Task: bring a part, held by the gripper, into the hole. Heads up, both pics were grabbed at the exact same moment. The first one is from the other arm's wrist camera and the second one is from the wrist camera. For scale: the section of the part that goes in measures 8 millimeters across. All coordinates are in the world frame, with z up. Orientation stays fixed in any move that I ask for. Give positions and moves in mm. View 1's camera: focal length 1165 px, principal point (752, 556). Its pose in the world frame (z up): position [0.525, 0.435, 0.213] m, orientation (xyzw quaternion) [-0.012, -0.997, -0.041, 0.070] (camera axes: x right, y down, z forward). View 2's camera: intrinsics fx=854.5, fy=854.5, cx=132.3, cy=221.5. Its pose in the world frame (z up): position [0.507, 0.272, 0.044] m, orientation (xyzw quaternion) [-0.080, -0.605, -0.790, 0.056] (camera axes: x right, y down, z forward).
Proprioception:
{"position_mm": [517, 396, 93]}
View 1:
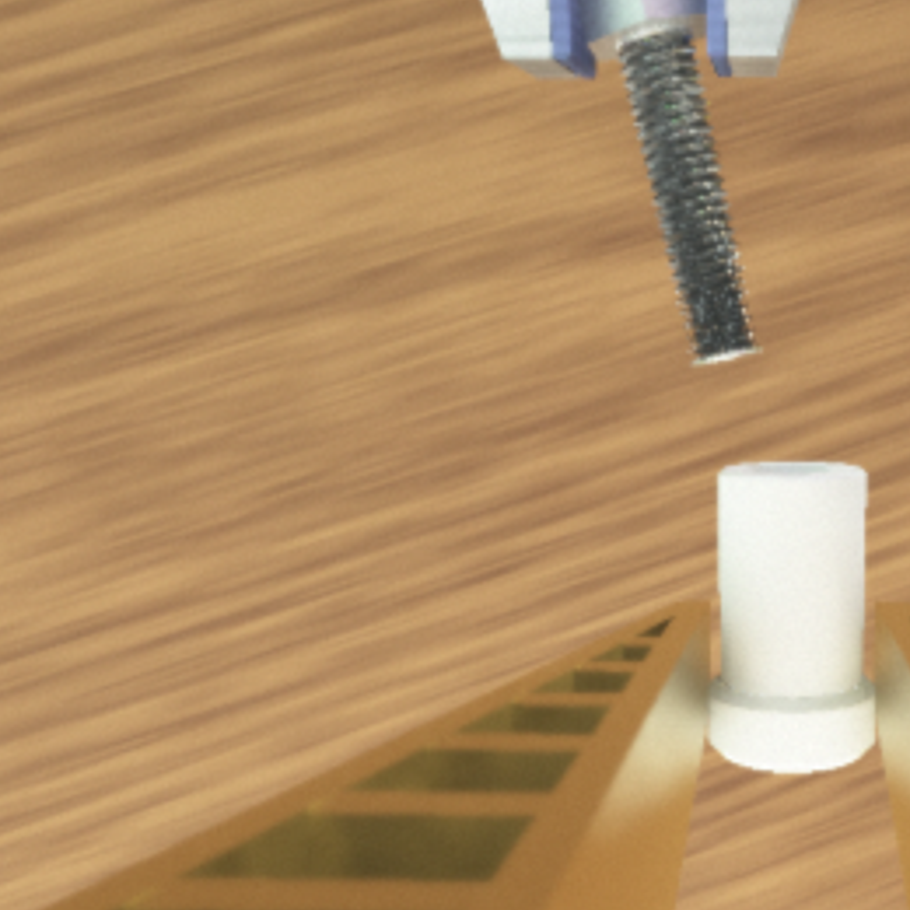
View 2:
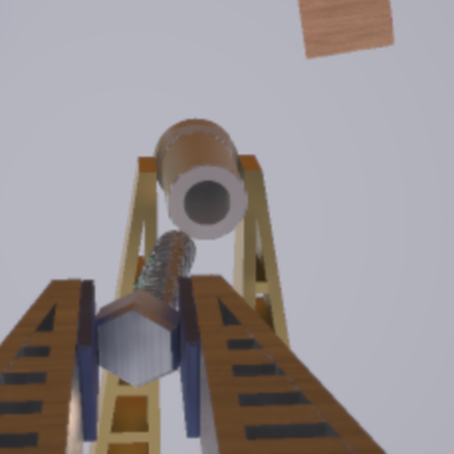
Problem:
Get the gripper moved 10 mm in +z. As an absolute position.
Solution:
[517, 396, 103]
